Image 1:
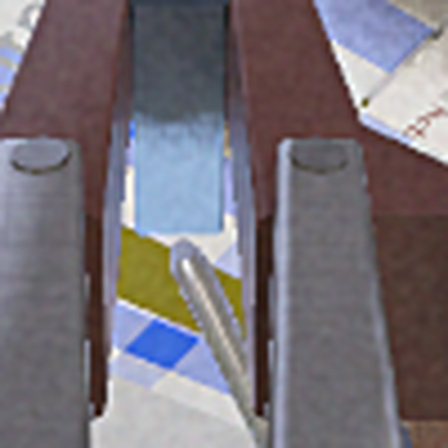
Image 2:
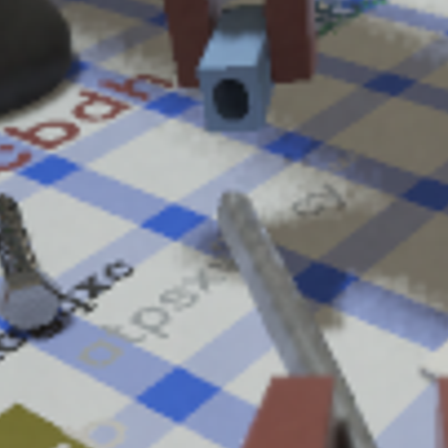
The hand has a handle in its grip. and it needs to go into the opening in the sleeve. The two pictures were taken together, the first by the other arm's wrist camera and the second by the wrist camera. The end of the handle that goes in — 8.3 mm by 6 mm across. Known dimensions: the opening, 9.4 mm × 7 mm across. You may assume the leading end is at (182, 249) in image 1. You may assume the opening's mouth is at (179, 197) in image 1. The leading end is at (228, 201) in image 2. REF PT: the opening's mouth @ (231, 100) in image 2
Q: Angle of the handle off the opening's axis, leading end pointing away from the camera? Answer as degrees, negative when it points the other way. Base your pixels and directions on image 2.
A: +7

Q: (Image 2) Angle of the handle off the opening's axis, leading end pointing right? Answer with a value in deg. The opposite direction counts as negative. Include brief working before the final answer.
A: Leading end at (228, 201)
50 mm back along its center line: (299, 343)
If it were straight, that would be at (187, 356)
The difference has a component of 103.7 px right
At about 6.61 px/mm, that's 103.7 / 6.61 = 15.7 mm
Its rear end leans asin(15.7 / 50) = 18° that way, so its leading end points left
=> -18

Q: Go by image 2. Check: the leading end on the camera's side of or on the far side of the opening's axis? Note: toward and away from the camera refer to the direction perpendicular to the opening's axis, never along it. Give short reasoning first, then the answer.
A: Image 2: leading end at (228, 201), opening at (231, 100)
Image 1: leading end at (182, 249), opening at (179, 197)
Let g be the gap along the axis, d the offset away from image 2's camera, and s the offset to the right in image 2
s ≈ 5.0 mm
In image 2 it looks 18.5 mm out along the axis: 0.41 g + 0.91 d - 0.03 s = 18.5
In image 1 it looks 7.9 mm out along the axis: 0.74 g - 0.62 d - 0.26 s = 7.9
Solving: g = 21.5 mm, d = 10.8 mm
=> Far side

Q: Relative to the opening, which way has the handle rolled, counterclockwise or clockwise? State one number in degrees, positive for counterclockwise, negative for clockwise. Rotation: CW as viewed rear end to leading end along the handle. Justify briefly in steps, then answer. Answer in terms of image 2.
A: Across its leading end, its midline runs from (219, 200) to (237, 203)
Matched to the opening, that would run from (219, 203) to (237, 199)
So it's rolled about 22° clockwise
=> -22
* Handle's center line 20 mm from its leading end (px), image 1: (223, 334)
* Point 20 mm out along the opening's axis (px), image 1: (179, 302)
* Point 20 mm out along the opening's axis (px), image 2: (217, 142)
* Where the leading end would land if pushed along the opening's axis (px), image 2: (241, 153)
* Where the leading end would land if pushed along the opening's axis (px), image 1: (182, 141)

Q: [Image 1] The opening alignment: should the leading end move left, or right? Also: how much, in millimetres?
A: 0.5 mm left

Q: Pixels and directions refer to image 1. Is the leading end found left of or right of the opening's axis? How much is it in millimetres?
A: 0.5 mm right
